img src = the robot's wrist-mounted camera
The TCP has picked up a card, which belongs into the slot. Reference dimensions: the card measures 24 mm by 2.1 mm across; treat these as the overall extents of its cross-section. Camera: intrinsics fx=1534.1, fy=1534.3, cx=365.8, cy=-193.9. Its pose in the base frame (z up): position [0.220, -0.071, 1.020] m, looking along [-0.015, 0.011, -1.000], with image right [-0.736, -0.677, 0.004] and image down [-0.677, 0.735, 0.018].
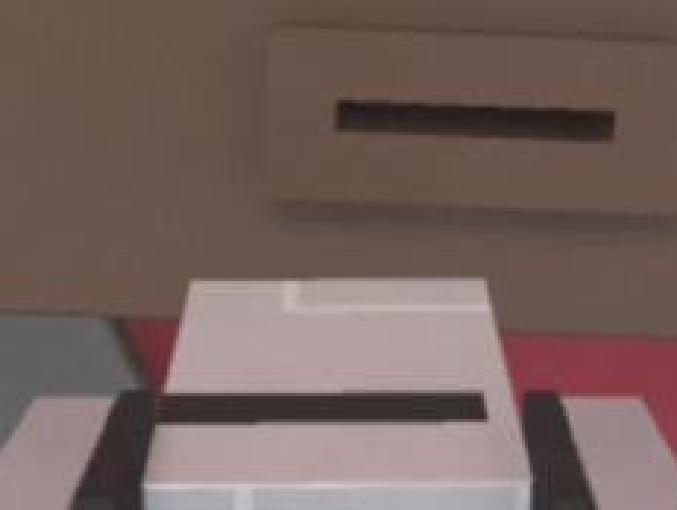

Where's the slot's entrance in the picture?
(475, 121)
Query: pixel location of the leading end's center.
(338, 291)
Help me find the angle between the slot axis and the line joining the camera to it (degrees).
13°
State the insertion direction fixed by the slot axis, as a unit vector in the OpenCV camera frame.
[0.00, -0.02, 1.00]
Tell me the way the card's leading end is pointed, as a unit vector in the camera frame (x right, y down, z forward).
[-0.02, -0.09, 1.00]
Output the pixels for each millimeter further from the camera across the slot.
11.3
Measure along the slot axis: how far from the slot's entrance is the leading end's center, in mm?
Unclear when looking along the axis: roughly 0 to 15 mm. A look from the side would help.
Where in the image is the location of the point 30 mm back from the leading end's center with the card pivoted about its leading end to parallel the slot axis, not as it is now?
(331, 452)
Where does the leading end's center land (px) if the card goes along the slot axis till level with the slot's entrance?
(339, 255)
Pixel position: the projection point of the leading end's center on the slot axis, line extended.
(483, 147)
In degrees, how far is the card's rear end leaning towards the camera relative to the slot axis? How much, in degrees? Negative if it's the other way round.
-4
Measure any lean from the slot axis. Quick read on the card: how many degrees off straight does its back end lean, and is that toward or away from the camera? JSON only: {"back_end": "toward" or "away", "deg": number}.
{"back_end": "away", "deg": 4}
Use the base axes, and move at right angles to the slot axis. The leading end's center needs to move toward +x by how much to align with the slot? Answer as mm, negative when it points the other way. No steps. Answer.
-1
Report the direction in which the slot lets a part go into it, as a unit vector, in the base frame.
[0.00, 0.00, -1.00]
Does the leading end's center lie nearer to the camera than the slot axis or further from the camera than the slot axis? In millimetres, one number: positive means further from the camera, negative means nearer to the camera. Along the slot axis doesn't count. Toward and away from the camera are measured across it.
10
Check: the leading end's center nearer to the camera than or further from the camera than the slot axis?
further
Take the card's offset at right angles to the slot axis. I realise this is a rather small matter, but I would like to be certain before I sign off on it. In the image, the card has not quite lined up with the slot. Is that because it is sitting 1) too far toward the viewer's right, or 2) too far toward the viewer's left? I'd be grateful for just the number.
2
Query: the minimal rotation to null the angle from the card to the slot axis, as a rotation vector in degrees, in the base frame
[2, 3, 0]
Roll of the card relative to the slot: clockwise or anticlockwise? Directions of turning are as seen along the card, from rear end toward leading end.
anticlockwise
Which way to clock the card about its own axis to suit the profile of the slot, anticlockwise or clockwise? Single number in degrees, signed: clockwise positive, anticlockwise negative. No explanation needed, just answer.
2
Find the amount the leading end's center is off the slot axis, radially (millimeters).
17 mm
